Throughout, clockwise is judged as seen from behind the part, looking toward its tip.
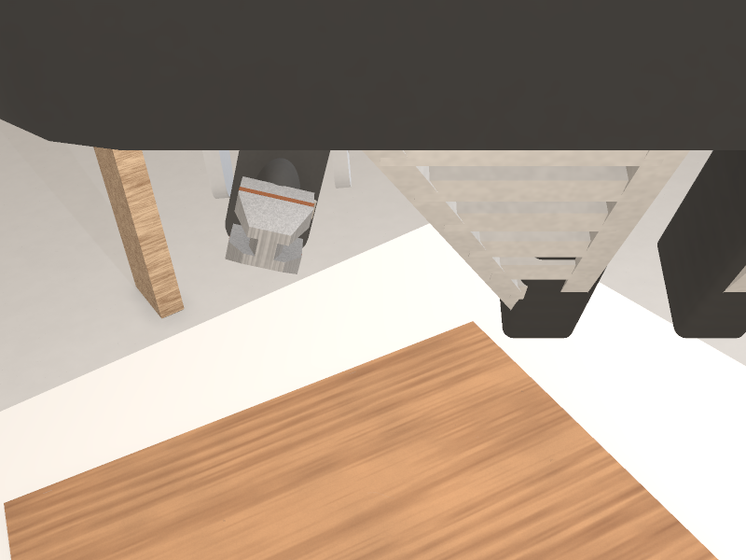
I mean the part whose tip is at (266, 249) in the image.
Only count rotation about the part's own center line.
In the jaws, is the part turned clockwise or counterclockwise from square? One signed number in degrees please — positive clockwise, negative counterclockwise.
-20

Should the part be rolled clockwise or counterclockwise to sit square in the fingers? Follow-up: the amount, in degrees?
20° clockwise
